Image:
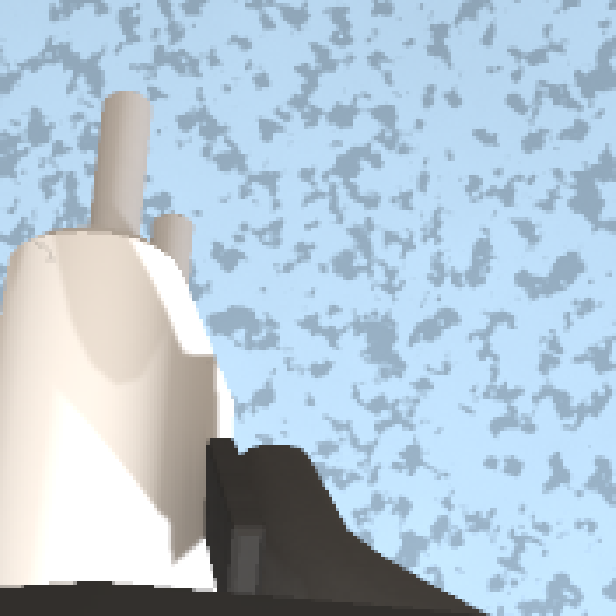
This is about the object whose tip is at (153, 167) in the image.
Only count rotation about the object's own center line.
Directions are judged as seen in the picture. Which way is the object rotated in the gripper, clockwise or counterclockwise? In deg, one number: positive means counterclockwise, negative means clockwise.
+17

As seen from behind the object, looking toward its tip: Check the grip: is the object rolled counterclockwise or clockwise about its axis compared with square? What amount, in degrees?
counterclockwise, 17 degrees
